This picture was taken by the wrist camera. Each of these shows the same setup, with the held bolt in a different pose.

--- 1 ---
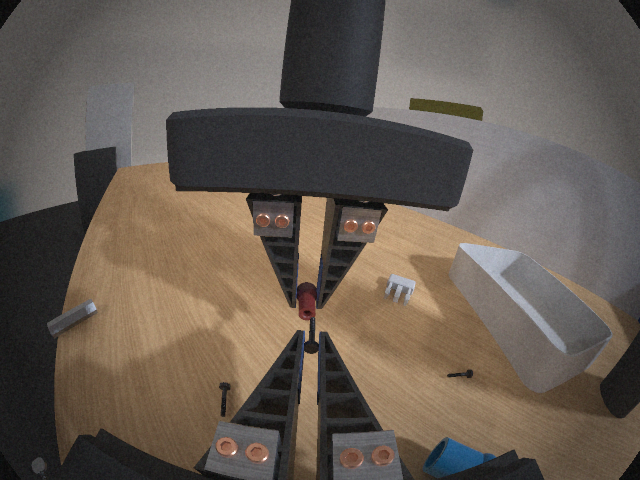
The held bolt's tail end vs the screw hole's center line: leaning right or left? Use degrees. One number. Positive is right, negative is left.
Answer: -4
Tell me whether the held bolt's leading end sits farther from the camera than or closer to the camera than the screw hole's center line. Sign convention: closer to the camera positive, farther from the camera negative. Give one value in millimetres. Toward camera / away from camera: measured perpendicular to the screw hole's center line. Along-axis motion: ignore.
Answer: +2.5
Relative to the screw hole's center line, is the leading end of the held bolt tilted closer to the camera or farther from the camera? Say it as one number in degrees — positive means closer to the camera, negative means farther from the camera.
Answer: -4

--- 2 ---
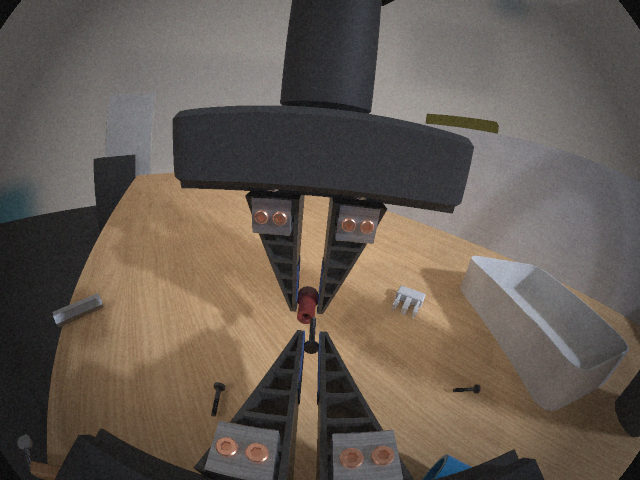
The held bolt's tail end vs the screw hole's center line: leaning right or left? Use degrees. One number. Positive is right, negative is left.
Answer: 0
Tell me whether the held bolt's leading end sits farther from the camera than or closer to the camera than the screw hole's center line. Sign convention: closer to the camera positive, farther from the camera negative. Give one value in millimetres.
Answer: +2.1
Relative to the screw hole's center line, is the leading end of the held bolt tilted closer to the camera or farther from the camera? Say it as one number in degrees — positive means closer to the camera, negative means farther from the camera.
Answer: 0

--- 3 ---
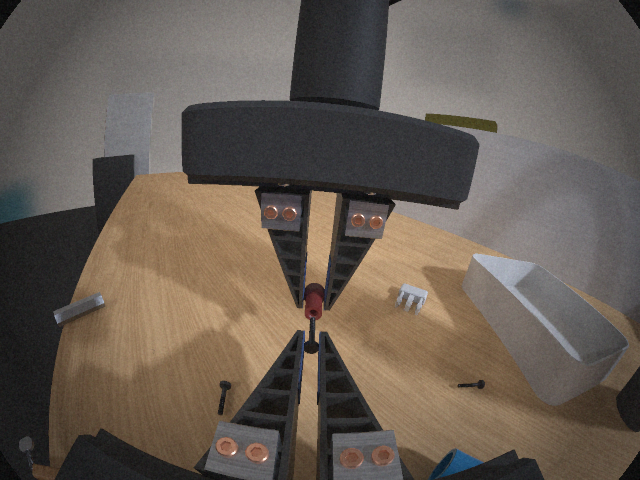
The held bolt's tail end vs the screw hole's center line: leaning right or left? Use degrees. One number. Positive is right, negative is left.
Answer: 0
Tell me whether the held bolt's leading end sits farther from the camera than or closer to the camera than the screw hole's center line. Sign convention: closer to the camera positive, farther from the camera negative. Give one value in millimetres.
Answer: 0.0
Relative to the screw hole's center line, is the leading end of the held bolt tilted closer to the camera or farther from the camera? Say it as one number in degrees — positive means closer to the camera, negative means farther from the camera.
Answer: 0

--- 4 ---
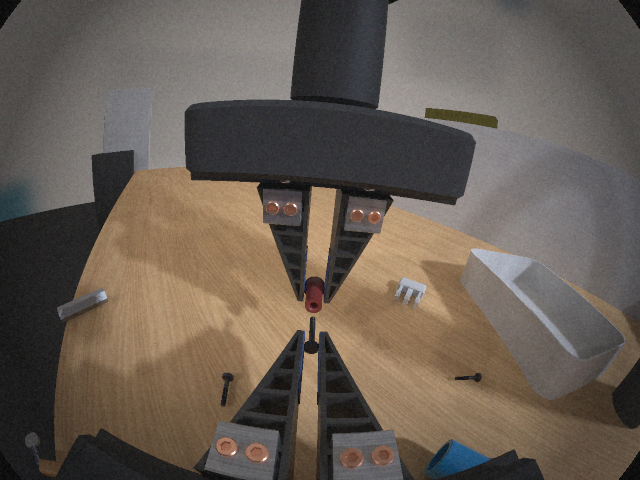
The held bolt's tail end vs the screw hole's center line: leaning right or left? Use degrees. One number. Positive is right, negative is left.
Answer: 0
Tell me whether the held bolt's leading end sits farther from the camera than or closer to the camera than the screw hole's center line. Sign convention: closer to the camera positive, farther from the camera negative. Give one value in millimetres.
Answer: -0.7
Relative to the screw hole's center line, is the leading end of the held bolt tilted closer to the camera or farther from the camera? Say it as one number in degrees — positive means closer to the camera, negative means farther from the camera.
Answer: 0

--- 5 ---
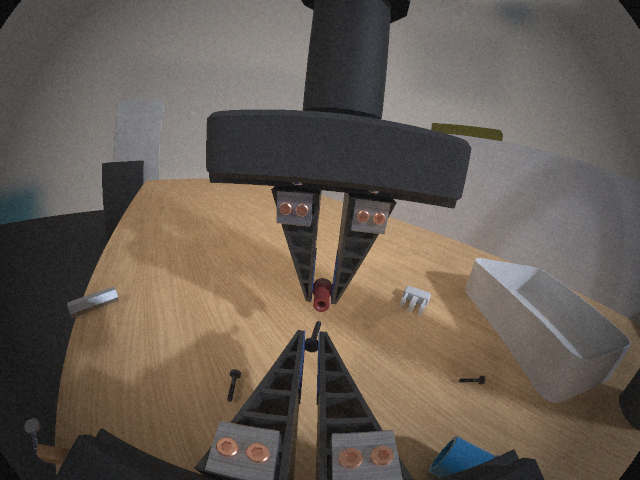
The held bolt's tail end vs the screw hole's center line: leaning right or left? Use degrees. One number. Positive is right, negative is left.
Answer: -7
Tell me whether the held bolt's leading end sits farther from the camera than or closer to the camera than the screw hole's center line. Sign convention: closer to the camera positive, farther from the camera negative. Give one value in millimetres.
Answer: -1.8
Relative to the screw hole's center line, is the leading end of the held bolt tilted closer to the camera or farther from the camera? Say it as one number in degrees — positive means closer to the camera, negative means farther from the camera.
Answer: -8

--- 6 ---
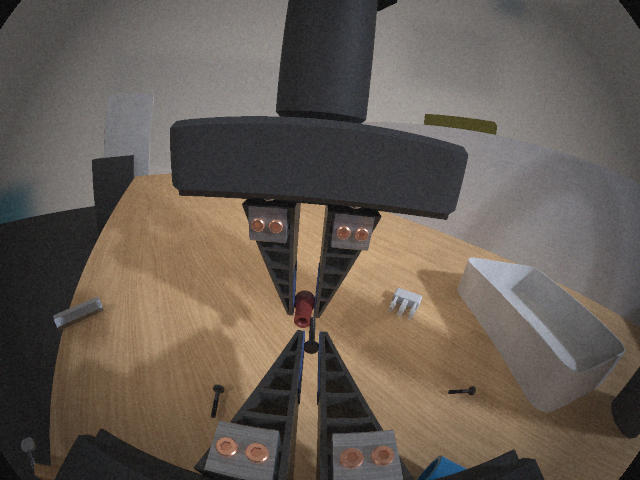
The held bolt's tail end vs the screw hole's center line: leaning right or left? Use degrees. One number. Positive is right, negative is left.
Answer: 0
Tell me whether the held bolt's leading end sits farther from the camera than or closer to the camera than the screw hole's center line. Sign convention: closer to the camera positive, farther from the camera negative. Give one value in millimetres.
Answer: +6.0
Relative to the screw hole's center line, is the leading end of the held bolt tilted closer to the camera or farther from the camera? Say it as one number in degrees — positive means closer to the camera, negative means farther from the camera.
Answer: 0

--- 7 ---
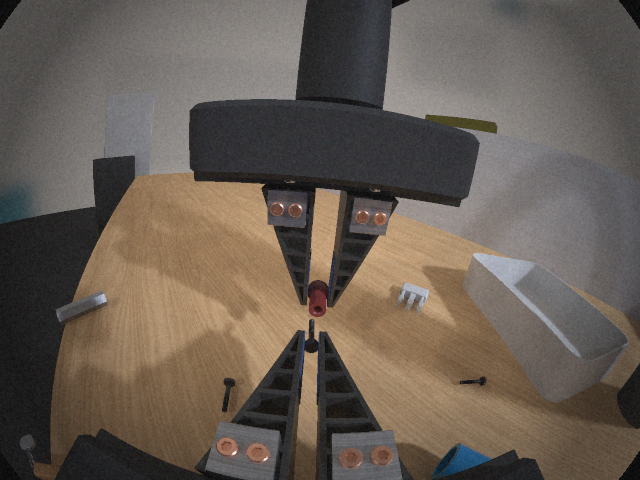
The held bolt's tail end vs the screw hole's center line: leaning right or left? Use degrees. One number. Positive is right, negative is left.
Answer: +2
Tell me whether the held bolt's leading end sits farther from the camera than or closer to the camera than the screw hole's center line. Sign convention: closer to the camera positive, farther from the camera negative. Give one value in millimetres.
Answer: -2.6
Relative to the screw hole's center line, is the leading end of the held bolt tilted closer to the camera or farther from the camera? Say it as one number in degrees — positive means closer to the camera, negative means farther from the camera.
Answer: -6

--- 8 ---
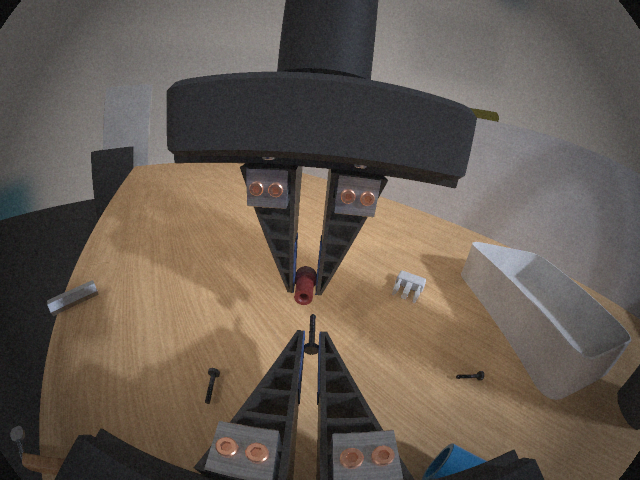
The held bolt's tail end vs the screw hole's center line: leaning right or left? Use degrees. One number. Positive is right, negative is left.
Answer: 0
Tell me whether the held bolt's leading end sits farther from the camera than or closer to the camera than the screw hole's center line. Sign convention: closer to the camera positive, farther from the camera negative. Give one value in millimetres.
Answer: -7.9
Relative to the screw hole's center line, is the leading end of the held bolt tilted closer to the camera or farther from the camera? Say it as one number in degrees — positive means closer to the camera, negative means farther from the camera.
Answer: +7
